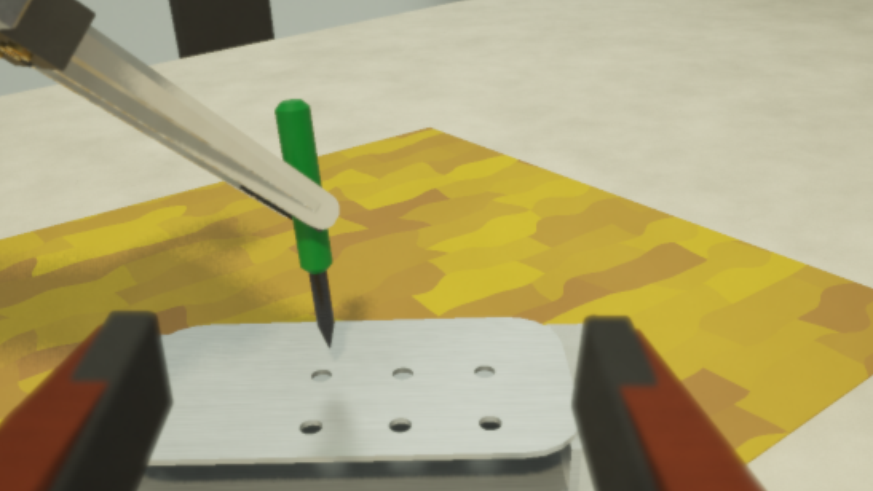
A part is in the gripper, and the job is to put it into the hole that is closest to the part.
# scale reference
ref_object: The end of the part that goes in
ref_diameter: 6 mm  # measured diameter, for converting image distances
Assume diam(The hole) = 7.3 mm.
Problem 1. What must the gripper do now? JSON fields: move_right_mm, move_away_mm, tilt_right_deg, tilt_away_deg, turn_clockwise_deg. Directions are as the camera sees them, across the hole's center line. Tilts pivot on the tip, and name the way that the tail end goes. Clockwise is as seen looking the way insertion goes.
{"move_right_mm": -3.8, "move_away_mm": -0.9, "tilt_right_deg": 2, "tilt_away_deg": -5, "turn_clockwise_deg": 0}
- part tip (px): (329, 347)
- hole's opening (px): (321, 375)
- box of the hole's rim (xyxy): [310, 369, 332, 381]
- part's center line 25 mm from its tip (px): (318, 279)
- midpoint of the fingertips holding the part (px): (317, 213)
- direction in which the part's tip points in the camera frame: [0.09, 0.90, 0.43]
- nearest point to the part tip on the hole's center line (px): (318, 350)
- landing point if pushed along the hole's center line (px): (332, 372)
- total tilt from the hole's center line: 5.5°
